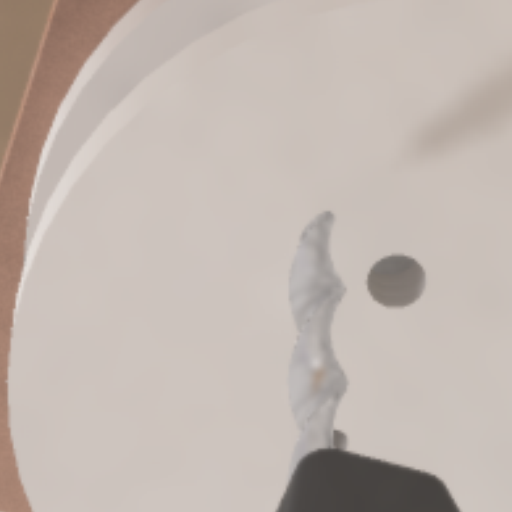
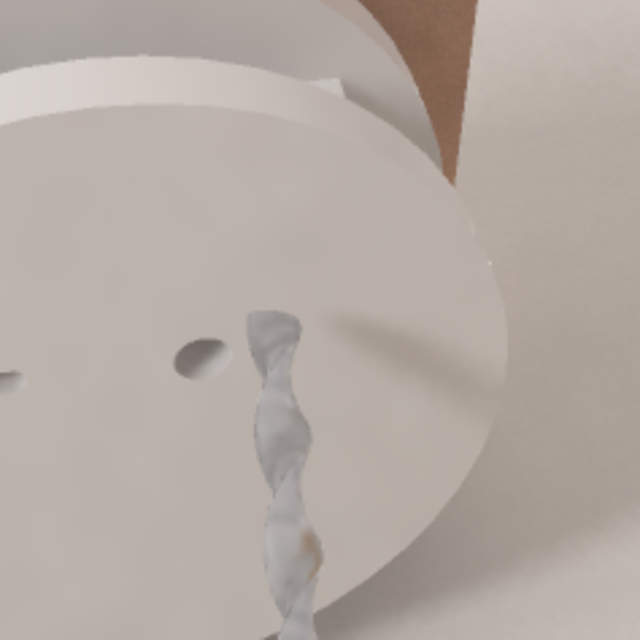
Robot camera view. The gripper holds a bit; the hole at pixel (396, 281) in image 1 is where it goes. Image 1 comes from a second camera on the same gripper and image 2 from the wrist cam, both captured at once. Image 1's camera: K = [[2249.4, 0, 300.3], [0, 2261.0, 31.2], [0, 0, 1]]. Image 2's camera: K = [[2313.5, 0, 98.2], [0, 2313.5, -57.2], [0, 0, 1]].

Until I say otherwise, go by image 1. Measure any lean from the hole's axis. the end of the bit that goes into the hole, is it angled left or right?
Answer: right
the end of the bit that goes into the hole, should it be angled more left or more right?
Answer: left
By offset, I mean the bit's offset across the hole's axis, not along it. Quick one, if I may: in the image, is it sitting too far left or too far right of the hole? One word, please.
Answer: left
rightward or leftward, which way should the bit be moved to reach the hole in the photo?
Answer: rightward
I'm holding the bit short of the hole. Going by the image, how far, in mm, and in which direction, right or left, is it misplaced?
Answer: 4.6 mm, left
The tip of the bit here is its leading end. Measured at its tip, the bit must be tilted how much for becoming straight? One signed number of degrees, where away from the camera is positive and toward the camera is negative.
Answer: +8°
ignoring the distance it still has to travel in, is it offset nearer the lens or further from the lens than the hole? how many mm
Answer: nearer the lens, 6.4 mm
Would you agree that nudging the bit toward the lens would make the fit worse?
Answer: Yes
